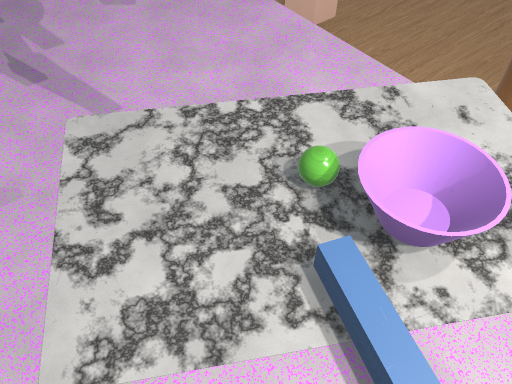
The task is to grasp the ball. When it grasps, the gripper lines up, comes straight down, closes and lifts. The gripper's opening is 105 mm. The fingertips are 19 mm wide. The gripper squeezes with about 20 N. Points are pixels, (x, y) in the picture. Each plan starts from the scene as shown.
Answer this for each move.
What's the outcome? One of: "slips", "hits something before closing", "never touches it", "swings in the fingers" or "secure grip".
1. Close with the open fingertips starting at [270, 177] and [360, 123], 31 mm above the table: slips
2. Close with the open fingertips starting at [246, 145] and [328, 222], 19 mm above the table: never touches it
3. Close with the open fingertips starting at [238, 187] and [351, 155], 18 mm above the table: secure grip
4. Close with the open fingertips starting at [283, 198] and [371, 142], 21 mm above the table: secure grip
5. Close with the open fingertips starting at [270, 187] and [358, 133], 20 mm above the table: secure grip
